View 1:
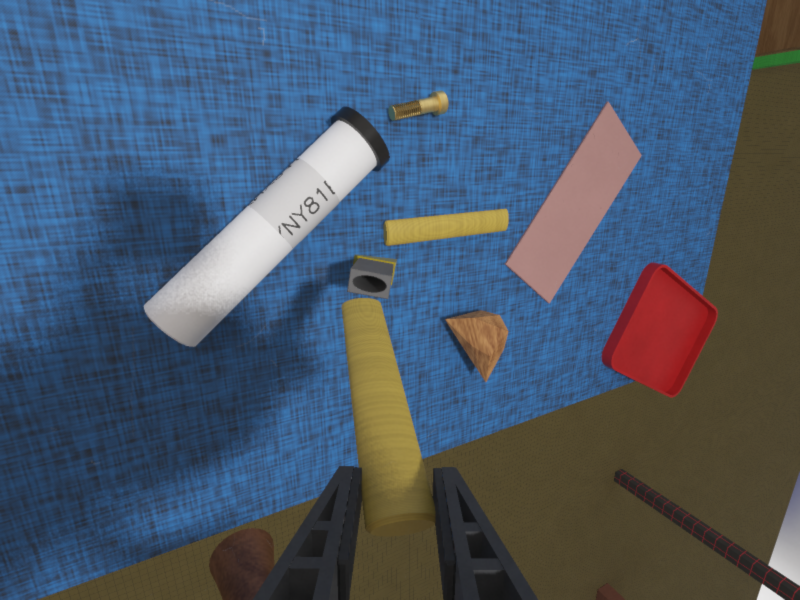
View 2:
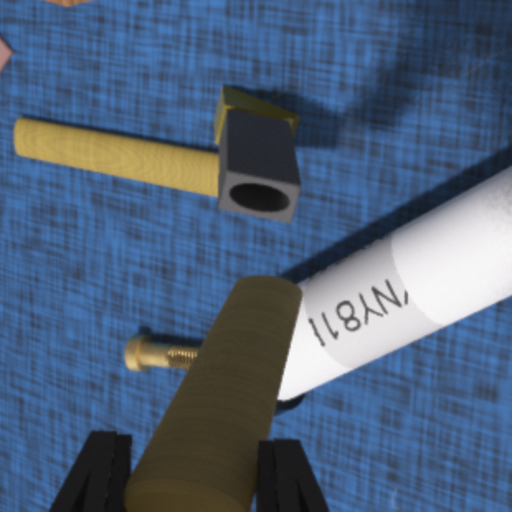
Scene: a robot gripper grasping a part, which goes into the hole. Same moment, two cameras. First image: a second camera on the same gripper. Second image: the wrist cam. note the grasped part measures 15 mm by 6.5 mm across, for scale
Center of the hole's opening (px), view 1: x=369, y=284
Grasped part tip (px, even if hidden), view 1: x=361, y=304
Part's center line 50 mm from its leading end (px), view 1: x=377, y=391
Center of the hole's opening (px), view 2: x=259, y=198
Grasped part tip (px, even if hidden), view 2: x=268, y=289
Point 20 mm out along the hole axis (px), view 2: x=262, y=236
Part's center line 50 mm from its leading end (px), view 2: x=235, y=375
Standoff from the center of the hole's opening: 43 mm
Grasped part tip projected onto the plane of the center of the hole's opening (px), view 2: x=260, y=197
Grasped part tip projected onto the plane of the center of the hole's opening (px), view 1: x=368, y=284

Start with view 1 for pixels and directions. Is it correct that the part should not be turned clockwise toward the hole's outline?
No

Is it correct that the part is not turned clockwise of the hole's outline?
Yes

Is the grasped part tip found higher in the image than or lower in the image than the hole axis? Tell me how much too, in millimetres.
0 mm

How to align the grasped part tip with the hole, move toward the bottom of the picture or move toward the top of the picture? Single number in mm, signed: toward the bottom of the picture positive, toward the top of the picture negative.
0

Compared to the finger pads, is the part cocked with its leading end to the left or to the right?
Left

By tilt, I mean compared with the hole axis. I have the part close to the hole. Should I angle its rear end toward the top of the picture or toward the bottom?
Top

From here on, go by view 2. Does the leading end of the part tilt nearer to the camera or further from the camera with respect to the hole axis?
Further

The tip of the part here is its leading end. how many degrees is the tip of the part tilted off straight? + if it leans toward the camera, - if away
-18.2°
